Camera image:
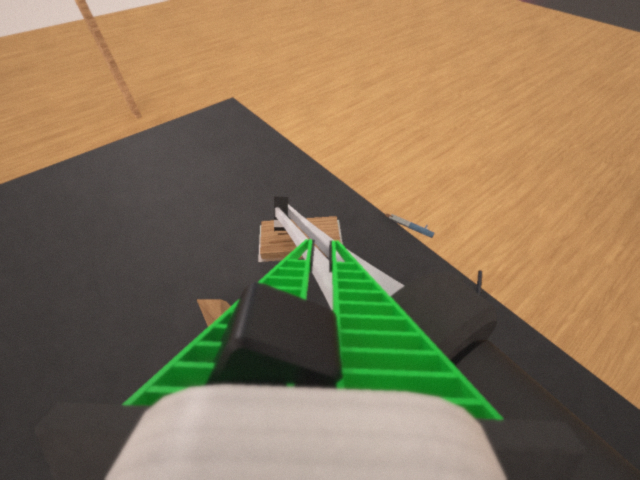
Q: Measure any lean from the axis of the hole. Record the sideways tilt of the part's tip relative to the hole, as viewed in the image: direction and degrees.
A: Left, 8°

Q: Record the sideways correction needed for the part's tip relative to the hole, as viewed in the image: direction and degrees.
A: Right, 8°

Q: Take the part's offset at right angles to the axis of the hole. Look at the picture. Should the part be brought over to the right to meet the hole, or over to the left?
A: right

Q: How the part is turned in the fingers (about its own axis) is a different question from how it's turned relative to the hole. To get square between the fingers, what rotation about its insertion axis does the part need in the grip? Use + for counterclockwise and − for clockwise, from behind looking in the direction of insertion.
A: 28°

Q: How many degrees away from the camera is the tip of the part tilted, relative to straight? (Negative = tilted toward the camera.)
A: -10°

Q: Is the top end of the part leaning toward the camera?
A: No
